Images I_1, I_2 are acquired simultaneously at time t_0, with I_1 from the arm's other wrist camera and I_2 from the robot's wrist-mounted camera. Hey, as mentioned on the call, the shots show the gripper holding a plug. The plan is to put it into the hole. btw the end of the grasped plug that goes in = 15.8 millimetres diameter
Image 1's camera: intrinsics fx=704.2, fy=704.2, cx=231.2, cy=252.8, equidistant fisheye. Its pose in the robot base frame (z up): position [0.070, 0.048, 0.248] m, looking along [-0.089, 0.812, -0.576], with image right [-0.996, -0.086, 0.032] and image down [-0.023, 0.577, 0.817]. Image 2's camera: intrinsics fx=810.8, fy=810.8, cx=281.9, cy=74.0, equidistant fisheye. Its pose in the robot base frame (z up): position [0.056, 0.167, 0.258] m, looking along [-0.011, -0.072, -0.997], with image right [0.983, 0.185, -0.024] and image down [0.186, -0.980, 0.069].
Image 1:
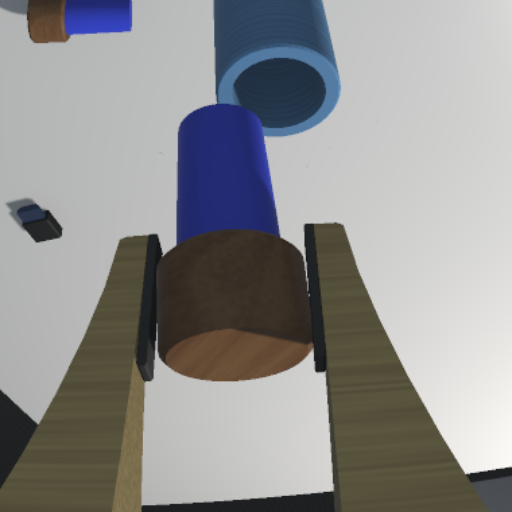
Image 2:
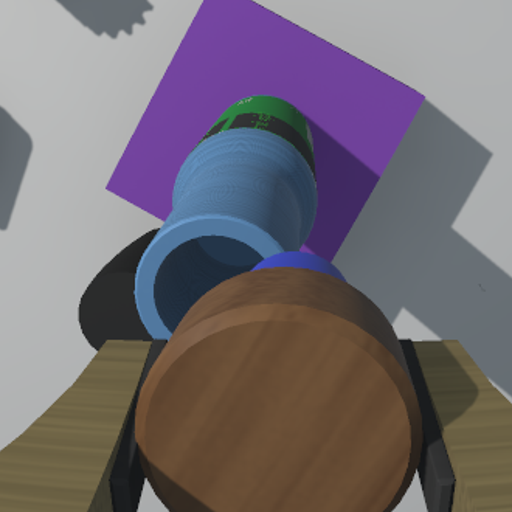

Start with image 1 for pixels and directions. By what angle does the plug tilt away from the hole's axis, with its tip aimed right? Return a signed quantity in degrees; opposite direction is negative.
-2
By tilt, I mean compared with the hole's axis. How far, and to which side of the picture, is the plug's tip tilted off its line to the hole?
2° to the left
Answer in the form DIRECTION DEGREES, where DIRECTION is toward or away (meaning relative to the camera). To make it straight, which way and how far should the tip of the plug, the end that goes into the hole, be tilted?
away 5
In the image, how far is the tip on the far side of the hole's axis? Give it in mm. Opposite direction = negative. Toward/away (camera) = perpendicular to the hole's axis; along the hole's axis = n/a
1
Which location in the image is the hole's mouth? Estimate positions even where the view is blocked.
[278, 94]
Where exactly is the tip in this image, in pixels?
[220, 131]
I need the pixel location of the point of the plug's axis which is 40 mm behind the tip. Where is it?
[236, 352]
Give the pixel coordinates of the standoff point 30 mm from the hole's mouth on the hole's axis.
[294, 231]
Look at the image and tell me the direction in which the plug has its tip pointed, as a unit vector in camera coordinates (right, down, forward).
[-0.07, -0.86, 0.50]
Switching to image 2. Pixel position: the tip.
[295, 307]
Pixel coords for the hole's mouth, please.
[215, 295]
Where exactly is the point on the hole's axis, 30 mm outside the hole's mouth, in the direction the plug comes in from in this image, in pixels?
[184, 396]
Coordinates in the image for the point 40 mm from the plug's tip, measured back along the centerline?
[277, 441]
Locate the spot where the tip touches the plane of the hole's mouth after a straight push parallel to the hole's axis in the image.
[295, 289]
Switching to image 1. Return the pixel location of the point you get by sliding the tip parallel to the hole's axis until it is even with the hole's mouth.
[219, 104]
